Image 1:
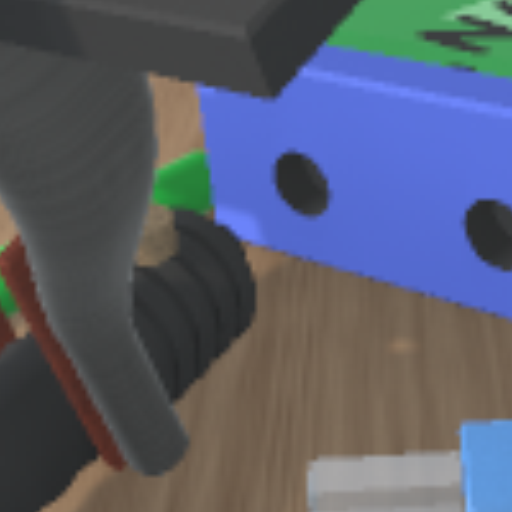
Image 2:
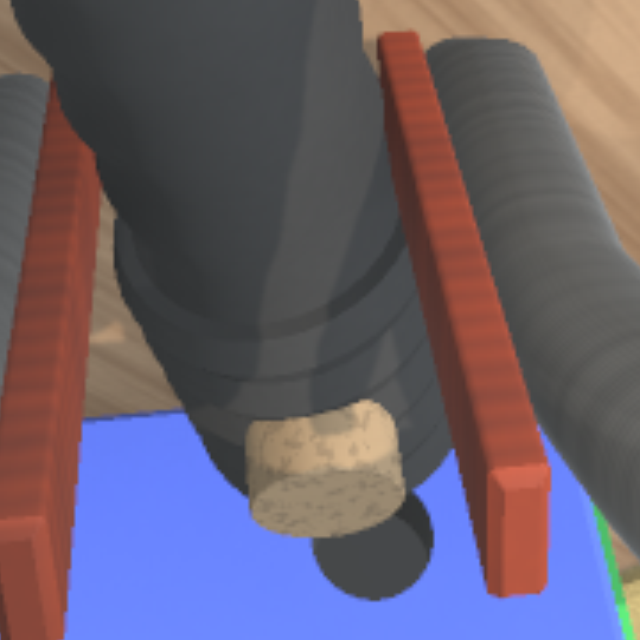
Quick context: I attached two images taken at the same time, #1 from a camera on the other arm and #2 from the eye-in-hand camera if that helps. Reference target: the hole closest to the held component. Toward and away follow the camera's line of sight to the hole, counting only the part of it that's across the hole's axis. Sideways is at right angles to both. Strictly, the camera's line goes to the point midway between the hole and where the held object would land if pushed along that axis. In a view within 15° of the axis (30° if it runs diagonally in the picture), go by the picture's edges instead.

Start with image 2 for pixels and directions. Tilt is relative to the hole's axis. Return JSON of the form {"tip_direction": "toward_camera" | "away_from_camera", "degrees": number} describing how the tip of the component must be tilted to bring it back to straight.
{"tip_direction": "toward_camera", "degrees": 2}

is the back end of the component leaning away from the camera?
no

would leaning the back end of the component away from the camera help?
yes

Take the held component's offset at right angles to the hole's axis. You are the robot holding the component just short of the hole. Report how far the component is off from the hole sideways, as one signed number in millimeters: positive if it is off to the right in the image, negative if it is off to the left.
-2 mm

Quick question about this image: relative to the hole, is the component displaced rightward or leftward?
It's displaced leftward.

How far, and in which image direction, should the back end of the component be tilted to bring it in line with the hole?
10° to the right

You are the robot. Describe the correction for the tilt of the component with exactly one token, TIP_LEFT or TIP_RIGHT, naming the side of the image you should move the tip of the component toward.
TIP_LEFT

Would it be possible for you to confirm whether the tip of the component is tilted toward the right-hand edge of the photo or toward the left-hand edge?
It is tilted toward the right-hand edge.
